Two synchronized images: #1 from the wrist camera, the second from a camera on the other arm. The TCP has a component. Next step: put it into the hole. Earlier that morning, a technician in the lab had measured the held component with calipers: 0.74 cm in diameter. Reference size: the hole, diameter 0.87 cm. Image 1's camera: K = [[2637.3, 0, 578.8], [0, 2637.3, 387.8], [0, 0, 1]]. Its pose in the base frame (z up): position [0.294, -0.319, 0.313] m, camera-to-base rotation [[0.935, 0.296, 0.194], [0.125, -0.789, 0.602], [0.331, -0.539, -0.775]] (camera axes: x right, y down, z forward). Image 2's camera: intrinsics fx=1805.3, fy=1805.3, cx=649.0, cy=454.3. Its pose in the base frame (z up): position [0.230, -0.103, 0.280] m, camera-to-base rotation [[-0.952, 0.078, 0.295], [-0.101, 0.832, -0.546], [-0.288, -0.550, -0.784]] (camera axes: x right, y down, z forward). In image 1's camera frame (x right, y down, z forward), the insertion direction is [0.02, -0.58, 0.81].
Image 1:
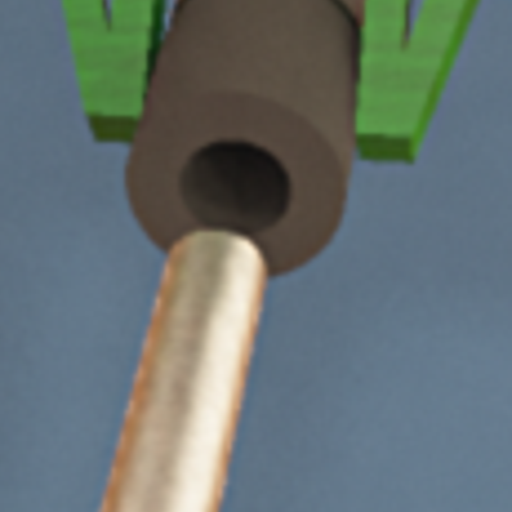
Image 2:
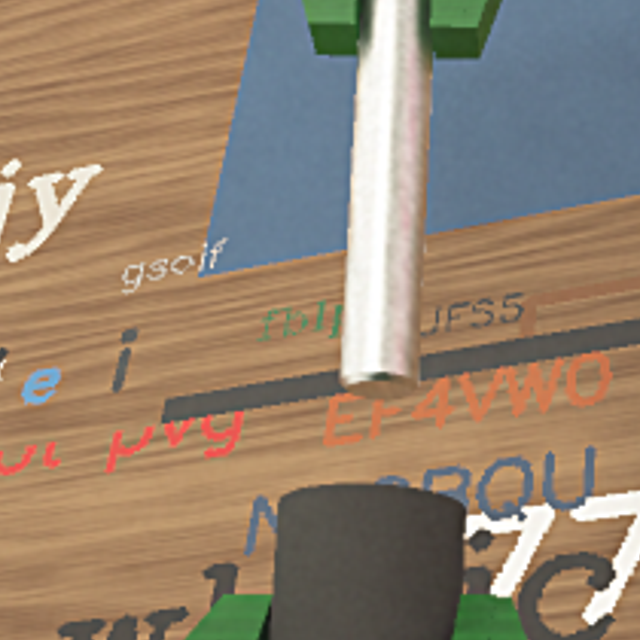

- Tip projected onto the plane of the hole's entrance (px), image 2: [372, 507]
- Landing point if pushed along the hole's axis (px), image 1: [235, 188]
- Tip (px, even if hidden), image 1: [217, 268]
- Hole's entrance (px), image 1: [235, 188]
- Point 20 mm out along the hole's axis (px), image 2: [383, 304]
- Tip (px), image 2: [378, 390]
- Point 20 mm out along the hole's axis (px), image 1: [201, 334]
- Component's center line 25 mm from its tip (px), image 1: [168, 473]
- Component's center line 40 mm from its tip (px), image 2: [397, 10]
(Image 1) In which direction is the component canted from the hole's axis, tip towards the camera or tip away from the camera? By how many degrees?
0.0°
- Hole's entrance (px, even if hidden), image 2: [372, 507]
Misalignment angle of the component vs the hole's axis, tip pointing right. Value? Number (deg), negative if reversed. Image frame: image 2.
0.0
